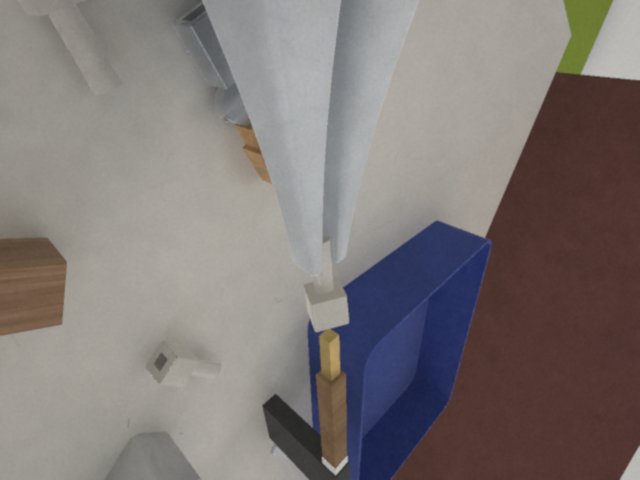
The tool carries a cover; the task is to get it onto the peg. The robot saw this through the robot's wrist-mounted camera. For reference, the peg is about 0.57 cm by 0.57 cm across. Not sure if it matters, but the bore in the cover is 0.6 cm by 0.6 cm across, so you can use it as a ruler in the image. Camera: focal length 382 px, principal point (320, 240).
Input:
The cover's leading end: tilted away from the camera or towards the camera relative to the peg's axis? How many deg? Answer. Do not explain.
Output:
Towards, 5°

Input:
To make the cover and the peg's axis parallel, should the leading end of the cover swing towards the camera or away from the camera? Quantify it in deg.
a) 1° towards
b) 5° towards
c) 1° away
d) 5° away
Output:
d

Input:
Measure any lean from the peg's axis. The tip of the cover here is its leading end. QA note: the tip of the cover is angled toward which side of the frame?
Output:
Right

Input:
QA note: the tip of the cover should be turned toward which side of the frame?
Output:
Left

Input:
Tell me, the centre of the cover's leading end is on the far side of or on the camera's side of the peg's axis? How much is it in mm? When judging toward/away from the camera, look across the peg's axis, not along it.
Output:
Far side, 0.5 mm

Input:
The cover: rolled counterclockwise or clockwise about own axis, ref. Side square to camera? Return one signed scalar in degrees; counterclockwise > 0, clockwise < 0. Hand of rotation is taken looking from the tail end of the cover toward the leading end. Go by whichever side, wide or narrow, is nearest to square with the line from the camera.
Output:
10

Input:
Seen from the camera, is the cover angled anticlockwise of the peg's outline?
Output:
No

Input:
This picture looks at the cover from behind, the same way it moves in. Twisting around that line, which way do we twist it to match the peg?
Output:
Counterclockwise.

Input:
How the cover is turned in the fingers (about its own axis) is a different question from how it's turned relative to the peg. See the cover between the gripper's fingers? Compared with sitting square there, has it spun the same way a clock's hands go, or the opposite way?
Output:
It has spun the same way as a clock's hands, by 31°.

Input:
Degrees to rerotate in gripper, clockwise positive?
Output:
-31°

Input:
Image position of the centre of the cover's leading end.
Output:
(328, 317)

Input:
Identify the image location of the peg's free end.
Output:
(329, 335)

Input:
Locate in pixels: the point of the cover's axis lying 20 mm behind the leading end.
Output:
(322, 275)

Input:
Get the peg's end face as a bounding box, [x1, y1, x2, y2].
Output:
[319, 327, 339, 343]

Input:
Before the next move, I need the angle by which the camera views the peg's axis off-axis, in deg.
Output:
42°

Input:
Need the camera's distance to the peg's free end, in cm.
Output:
16.0 cm

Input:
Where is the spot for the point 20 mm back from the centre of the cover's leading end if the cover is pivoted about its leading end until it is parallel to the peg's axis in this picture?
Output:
(326, 277)

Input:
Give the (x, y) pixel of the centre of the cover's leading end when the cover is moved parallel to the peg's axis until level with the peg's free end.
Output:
(328, 334)

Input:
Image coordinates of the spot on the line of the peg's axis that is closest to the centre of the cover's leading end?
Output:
(328, 317)
